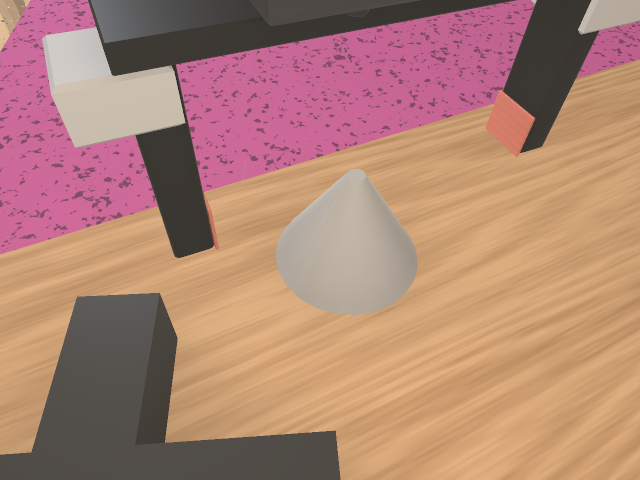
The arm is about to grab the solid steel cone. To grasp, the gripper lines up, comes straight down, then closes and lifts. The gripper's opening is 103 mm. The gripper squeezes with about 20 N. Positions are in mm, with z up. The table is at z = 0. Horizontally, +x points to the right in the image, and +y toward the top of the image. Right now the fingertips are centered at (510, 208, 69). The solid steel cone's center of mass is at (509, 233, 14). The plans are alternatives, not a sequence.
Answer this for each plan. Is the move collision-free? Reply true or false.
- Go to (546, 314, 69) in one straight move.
true
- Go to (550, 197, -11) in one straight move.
false
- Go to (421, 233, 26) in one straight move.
false
